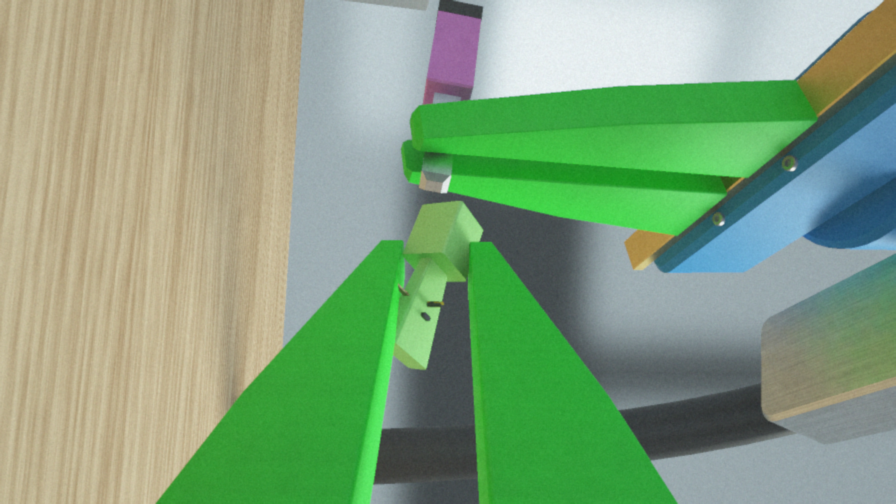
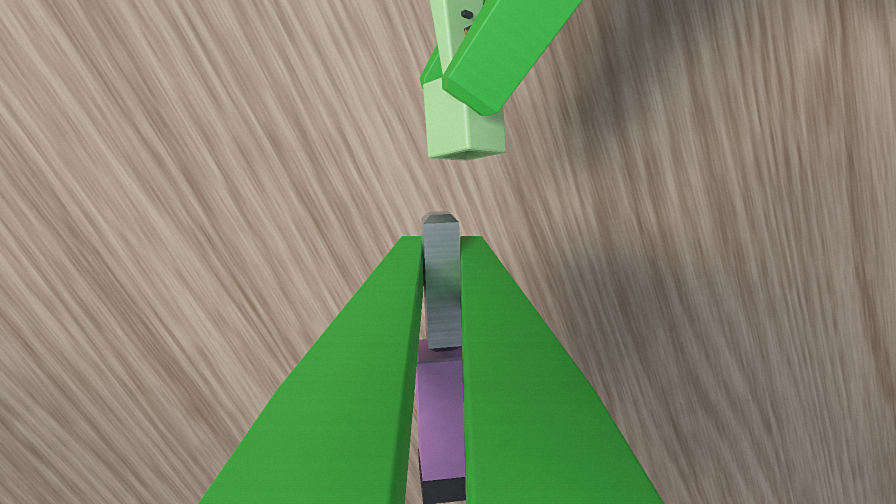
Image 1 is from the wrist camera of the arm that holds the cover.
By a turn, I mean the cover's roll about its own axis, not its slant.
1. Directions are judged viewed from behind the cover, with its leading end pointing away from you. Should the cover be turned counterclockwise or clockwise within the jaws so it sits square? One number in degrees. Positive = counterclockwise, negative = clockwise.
-31
